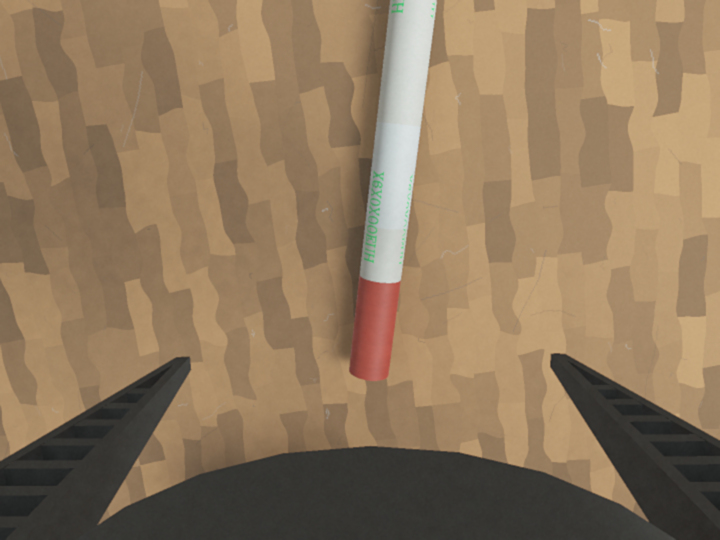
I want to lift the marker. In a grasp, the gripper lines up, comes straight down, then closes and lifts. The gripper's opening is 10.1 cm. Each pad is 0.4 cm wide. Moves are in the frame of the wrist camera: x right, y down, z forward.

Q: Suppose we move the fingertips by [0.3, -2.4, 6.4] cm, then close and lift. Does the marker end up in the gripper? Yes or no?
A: Yes

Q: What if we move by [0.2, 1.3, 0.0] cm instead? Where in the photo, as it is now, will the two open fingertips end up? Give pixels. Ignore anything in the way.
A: [196, 409] and [556, 406]
